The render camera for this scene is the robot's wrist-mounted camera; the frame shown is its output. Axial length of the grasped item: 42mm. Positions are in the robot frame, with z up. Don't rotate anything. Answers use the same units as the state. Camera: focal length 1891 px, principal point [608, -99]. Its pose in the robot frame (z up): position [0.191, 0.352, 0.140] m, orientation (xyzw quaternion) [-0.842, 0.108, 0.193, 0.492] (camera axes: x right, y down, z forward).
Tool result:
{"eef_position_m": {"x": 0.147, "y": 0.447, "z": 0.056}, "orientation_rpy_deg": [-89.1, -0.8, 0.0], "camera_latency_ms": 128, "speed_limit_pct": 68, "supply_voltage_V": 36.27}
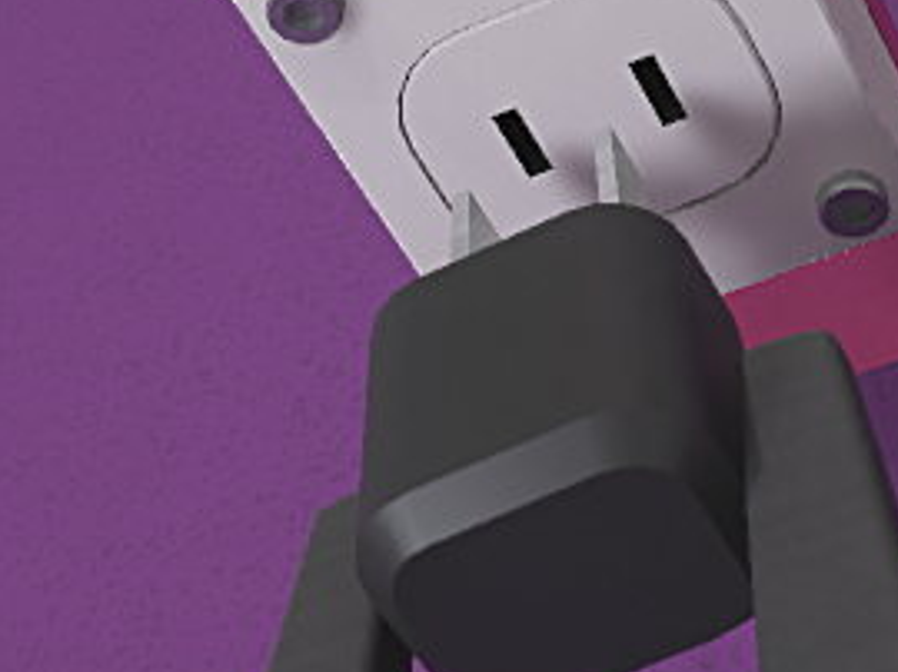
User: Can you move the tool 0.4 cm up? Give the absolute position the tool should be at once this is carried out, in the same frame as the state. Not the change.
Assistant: {"x": 0.147, "y": 0.447, "z": 0.060}

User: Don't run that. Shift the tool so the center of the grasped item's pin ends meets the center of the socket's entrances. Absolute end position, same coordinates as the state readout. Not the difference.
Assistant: {"x": 0.150, "y": 0.455, "z": 0.055}
